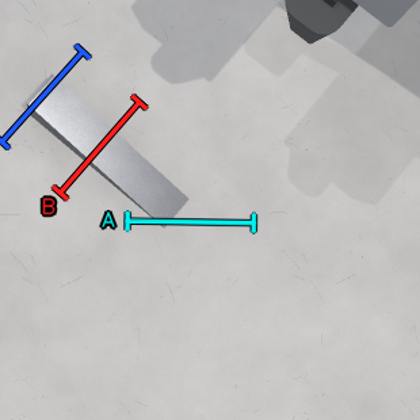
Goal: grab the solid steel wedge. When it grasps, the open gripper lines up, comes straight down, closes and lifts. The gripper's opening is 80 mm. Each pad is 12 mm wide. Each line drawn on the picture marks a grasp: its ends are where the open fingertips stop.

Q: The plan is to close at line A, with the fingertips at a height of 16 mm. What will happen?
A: The fingers miss it, and close on air.
